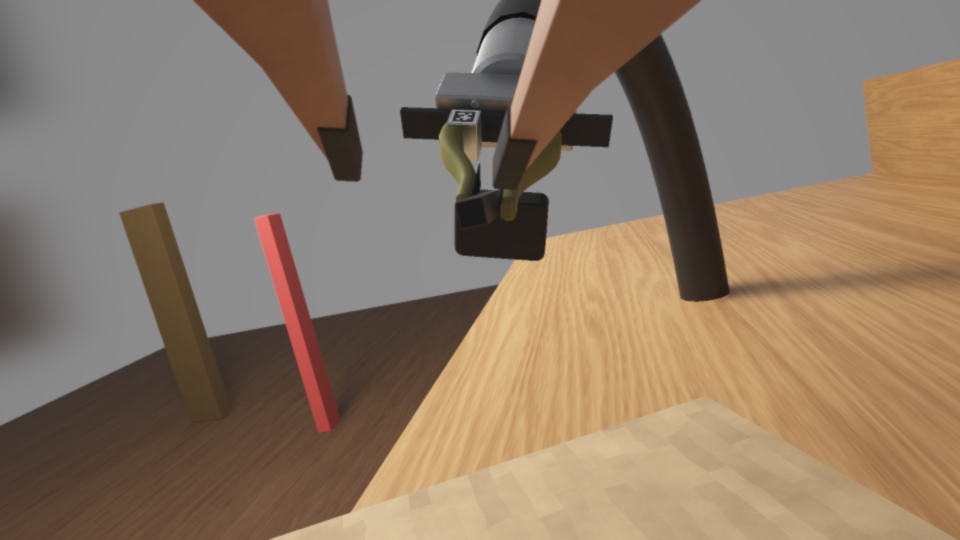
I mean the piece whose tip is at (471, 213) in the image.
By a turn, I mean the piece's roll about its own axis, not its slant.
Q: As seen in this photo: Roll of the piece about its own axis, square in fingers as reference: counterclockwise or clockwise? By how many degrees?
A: counterclockwise, 16.0 deg
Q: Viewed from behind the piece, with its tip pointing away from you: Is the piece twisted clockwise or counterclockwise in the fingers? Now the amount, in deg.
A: clockwise, 16.0 deg
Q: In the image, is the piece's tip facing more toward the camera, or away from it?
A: toward
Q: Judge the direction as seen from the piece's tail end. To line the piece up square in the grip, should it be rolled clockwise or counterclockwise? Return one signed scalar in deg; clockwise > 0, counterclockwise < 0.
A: -16.0
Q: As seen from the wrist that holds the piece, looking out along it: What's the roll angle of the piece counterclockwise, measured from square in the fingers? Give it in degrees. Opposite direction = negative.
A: -16.0
